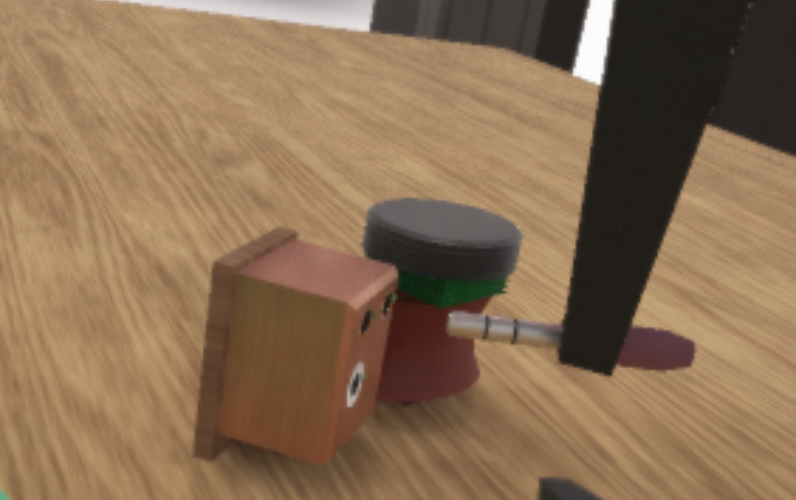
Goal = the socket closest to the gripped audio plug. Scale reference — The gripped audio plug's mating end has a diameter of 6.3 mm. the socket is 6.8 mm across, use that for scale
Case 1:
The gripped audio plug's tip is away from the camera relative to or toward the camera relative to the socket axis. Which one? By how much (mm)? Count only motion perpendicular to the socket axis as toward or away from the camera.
Unclear from this view: probably between 5 mm toward and 8 mm away. A closer look or another angle would help.

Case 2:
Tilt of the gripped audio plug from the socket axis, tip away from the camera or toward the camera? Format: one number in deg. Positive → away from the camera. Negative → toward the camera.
-20

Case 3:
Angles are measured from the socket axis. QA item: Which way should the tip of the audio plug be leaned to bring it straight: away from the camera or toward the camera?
The tip should be leaned 20° away from the camera.
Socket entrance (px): (365, 322)
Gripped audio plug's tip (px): (447, 323)
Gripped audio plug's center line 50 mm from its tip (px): (637, 347)
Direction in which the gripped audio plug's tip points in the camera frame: [-0.99, -0.12, -0.09]
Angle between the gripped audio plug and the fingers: 89 degrees
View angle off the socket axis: 75 degrees
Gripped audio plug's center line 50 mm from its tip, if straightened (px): (643, 376)
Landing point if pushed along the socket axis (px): (369, 301)
